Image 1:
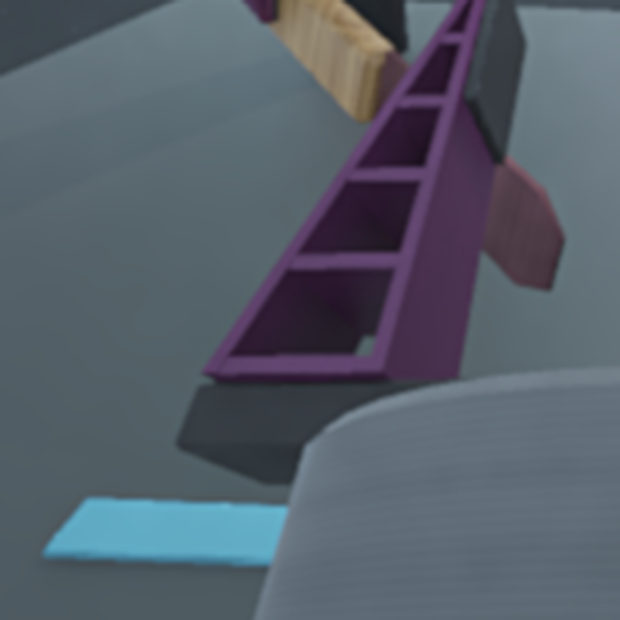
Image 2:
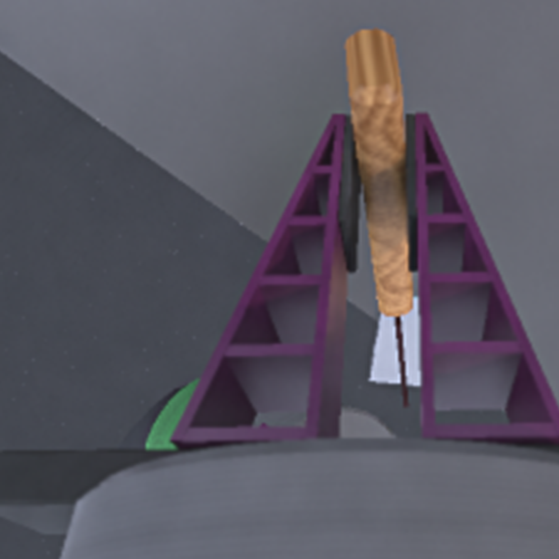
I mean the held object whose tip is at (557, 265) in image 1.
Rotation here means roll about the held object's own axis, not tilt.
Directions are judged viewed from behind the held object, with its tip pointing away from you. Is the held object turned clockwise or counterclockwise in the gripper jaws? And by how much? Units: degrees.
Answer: 6° counterclockwise
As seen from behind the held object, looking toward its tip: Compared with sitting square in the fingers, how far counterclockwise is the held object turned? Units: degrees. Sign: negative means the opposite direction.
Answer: 6
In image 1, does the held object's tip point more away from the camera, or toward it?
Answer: Toward
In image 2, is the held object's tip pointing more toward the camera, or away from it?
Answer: Away
